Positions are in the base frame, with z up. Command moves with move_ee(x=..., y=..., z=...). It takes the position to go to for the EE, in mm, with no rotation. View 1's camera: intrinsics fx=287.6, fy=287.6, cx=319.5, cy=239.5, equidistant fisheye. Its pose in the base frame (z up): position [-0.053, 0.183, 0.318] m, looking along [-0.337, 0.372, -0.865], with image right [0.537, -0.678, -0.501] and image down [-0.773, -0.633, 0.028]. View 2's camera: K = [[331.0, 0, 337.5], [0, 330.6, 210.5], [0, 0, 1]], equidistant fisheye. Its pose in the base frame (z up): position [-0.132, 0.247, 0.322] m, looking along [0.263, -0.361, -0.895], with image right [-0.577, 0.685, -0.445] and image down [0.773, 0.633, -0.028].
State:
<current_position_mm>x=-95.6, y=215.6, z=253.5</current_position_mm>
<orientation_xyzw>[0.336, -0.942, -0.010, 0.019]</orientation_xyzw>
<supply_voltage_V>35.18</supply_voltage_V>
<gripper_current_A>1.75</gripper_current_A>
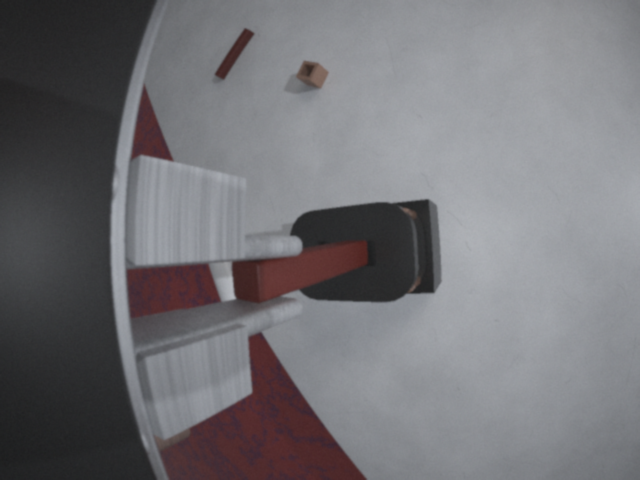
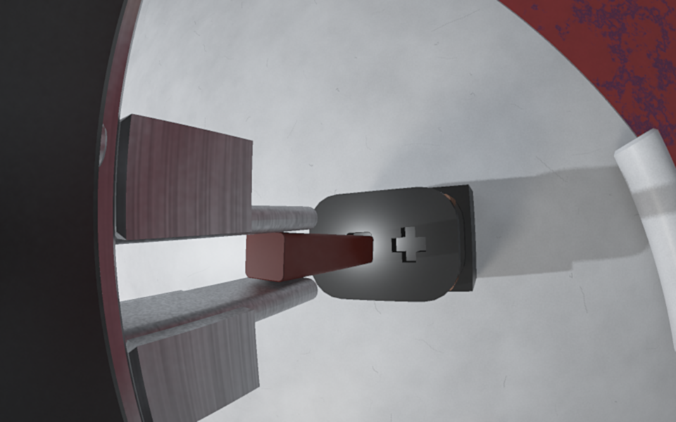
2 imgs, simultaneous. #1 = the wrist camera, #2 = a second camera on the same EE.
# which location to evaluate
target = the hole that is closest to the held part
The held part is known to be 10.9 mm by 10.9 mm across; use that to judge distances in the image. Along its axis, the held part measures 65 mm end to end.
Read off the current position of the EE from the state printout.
x=-95.6, y=215.6, z=253.5
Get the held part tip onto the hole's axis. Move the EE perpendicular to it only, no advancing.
move_ee(x=-94.9, y=213.5, z=253.5)
